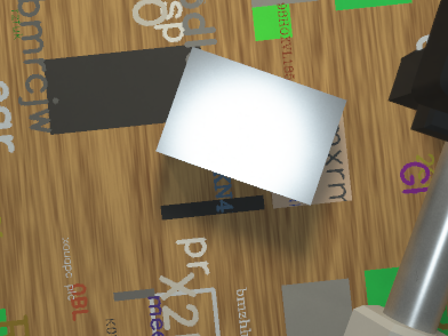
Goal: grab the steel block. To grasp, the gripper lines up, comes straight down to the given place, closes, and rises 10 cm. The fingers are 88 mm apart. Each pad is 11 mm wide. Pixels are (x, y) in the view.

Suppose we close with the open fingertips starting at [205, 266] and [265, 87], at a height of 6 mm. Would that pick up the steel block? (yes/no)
no
